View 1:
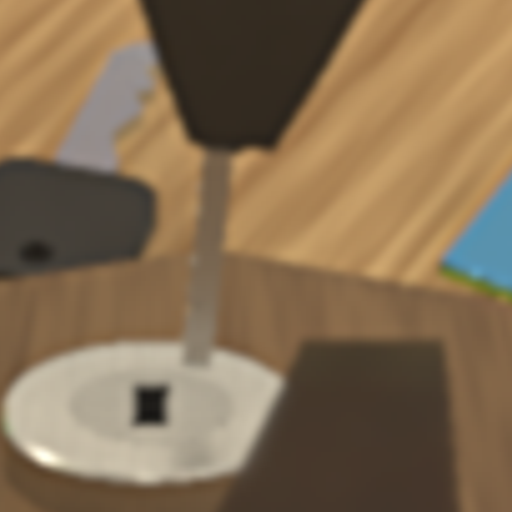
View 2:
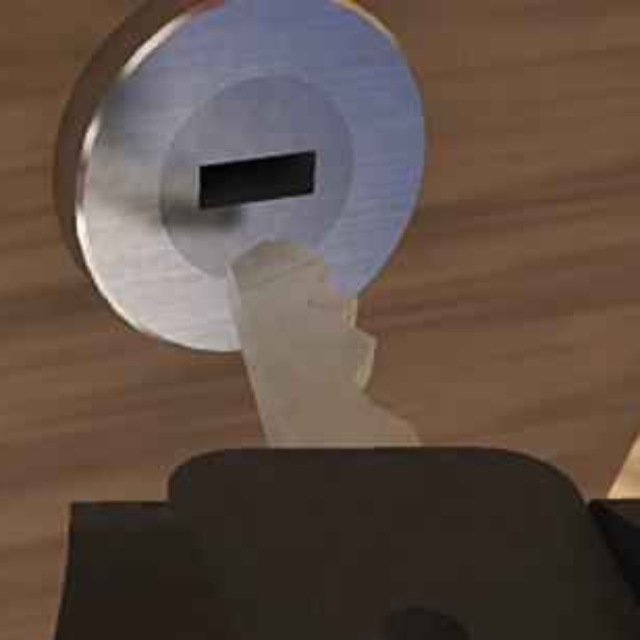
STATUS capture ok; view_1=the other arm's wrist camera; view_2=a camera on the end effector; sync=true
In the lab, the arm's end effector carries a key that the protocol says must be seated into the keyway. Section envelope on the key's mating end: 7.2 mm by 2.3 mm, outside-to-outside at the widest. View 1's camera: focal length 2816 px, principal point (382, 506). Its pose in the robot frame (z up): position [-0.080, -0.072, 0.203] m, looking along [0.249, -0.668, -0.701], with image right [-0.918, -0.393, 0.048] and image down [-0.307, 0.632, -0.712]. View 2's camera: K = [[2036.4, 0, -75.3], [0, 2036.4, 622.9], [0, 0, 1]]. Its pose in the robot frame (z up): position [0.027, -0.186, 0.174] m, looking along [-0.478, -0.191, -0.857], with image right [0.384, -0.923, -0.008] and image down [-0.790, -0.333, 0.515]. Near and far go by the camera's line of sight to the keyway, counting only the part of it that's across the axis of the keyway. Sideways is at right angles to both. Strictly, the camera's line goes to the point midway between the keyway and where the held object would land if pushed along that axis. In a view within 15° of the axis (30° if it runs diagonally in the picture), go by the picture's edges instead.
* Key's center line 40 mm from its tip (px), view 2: (408, 633)
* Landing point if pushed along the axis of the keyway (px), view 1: (196, 406)
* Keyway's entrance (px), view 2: (257, 179)
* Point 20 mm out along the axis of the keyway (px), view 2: (401, 291)
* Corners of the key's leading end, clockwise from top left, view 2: (264, 240), (299, 240), (295, 274), (261, 274)
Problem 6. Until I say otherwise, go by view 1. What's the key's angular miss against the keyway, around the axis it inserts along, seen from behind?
2 degrees clockwise
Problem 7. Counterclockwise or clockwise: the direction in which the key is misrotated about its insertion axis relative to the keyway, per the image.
clockwise
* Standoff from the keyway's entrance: 4 mm
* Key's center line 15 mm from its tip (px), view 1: (212, 210)
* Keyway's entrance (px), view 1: (150, 405)
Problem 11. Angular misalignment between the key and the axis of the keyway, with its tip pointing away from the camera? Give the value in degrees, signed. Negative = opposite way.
15
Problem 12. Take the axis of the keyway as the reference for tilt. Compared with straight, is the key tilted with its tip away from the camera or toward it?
It's tilted with its tip away from the camera.
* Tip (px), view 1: (196, 358)
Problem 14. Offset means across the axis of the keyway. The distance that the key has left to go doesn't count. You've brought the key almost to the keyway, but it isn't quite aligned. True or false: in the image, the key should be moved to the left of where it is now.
True
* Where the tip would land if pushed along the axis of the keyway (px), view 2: (253, 235)
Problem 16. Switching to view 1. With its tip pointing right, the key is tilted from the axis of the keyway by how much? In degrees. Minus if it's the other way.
-4
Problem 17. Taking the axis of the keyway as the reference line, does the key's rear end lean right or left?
Right
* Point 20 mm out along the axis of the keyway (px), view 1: (150, 173)
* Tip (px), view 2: (280, 257)
